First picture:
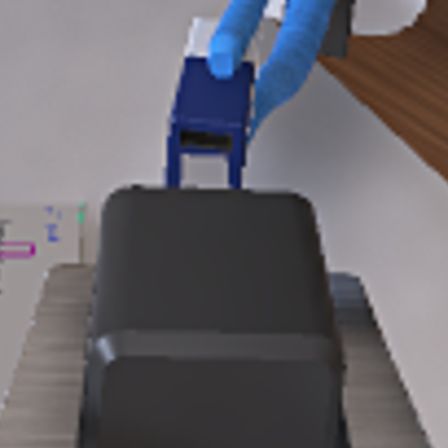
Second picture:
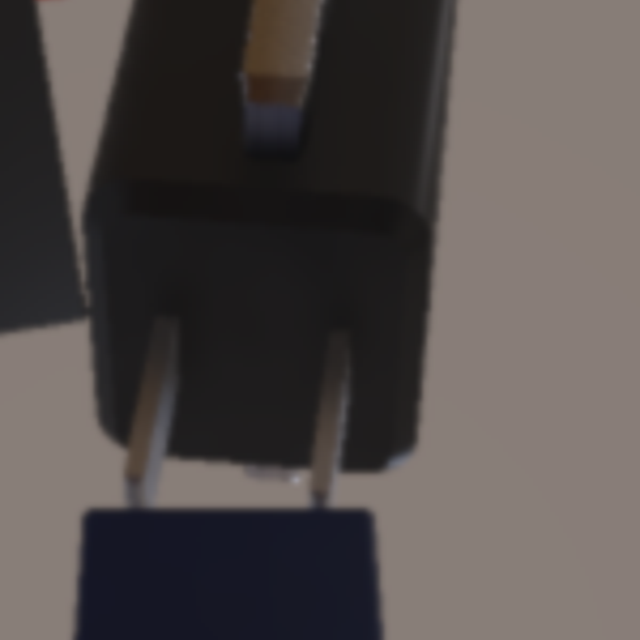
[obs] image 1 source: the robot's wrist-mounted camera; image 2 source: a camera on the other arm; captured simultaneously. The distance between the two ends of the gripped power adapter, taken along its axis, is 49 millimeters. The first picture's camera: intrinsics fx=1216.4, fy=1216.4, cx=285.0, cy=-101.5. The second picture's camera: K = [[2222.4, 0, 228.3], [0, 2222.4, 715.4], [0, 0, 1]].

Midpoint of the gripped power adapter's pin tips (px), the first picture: (200, 197)
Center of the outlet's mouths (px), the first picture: (203, 175)
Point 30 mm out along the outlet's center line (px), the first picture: (175, 320)
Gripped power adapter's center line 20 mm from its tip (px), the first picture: (204, 280)
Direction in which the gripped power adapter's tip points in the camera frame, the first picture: [-0.09, -0.30, 0.95]
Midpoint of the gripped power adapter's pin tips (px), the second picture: (226, 519)
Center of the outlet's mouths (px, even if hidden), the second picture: (228, 569)
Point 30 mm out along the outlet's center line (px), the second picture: (228, 310)
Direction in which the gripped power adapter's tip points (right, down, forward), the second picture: [-0.12, 0.79, -0.60]
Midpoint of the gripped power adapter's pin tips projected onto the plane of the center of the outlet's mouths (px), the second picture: (226, 566)
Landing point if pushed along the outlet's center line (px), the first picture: (204, 177)
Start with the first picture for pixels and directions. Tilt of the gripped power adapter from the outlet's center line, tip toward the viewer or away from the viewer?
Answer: Away
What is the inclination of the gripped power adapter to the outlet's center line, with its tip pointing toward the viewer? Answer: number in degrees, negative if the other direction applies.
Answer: -7
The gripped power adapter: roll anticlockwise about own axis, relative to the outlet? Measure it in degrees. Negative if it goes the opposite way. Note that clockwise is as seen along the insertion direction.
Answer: 0
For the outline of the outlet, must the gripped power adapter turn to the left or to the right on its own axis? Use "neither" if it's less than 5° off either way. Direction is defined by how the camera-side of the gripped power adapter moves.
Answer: neither
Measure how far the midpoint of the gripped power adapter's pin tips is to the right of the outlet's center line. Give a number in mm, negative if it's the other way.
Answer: 0
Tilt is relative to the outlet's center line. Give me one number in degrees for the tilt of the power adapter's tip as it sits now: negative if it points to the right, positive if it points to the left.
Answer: +7°
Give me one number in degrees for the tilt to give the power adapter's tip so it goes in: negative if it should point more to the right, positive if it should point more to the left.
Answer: -7°
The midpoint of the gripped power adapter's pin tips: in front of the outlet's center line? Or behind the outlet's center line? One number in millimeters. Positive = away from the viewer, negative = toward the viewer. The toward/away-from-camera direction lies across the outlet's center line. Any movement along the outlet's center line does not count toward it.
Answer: 0
